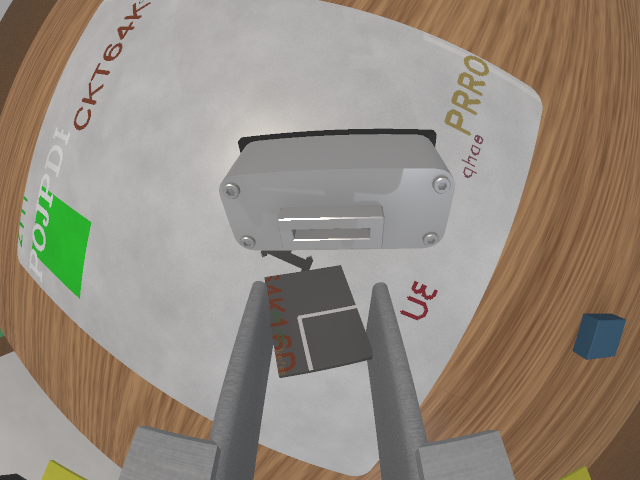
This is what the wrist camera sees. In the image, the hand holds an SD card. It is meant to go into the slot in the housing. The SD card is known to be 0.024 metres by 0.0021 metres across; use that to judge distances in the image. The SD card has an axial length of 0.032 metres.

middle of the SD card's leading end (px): [303, 272]
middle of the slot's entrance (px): [331, 234]
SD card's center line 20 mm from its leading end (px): [317, 327]
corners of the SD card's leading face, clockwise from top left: [264, 276], [340, 264], [340, 269], [265, 281]
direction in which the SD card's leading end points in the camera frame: [-0.22, -0.66, 0.72]
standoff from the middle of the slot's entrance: 15.8 mm
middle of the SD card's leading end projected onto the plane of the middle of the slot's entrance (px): [308, 238]
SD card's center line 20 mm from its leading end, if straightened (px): [295, 329]

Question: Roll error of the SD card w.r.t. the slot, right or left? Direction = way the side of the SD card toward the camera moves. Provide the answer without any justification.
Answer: right

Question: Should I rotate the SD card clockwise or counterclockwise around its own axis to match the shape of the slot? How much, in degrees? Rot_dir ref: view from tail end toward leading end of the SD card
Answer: counterclockwise, 5°

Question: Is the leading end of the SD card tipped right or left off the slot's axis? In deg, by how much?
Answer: left, 17°

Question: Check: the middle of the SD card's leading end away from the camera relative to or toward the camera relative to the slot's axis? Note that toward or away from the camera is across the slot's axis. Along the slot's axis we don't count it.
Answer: away

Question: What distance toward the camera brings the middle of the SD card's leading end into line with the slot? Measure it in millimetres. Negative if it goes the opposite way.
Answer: 3.0
